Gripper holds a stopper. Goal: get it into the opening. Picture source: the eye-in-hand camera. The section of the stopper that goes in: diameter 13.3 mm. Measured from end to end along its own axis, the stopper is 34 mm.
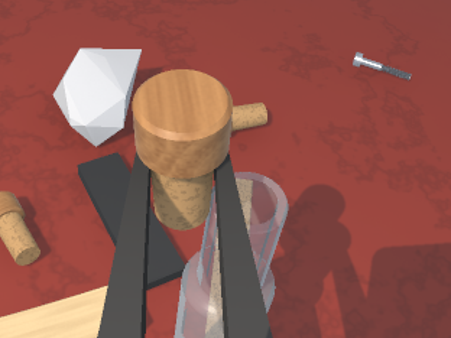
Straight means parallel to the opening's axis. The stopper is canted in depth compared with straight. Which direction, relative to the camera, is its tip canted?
Away from the camera
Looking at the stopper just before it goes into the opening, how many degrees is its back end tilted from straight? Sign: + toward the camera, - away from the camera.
+2°
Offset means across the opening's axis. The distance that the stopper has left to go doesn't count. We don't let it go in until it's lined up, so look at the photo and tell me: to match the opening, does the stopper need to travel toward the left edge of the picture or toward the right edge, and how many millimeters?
Toward the right edge, 15 mm
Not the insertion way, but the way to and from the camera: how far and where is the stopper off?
6 mm too close to the camera
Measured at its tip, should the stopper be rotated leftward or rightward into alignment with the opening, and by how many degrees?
Leftward, 3°
